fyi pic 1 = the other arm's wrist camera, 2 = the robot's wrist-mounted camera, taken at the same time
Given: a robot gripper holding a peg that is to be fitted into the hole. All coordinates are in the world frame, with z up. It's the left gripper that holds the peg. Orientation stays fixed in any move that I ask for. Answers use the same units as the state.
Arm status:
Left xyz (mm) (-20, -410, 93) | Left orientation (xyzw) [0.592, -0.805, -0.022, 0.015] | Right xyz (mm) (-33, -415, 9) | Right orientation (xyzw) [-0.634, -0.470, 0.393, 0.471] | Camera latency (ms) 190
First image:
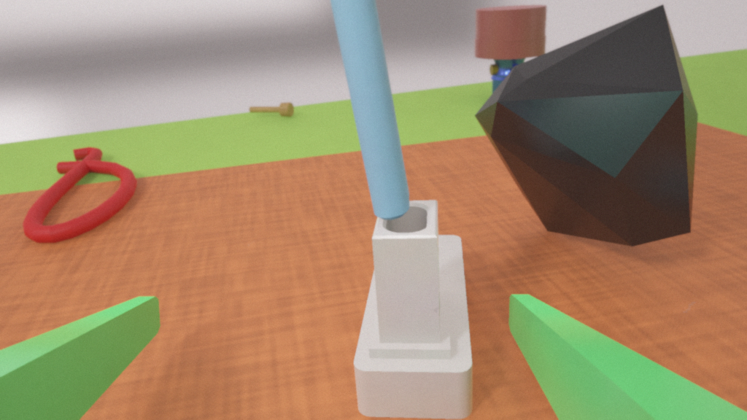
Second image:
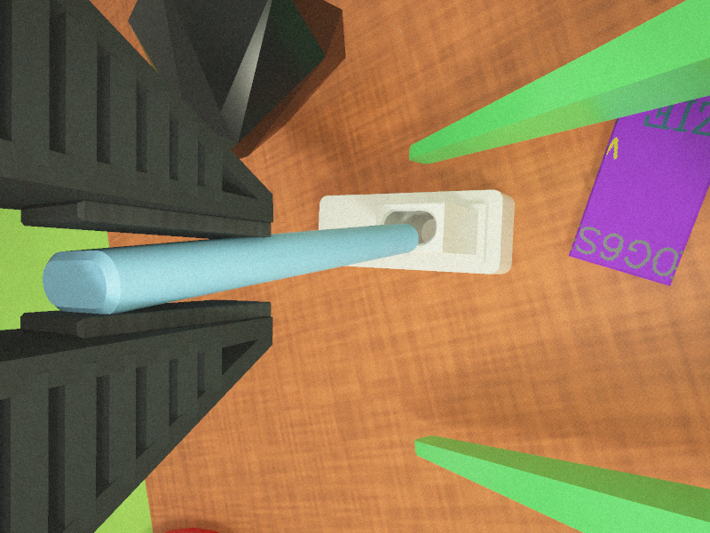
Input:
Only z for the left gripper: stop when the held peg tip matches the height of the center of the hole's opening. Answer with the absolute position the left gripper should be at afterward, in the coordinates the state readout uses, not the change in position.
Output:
(-20, -410, 92)
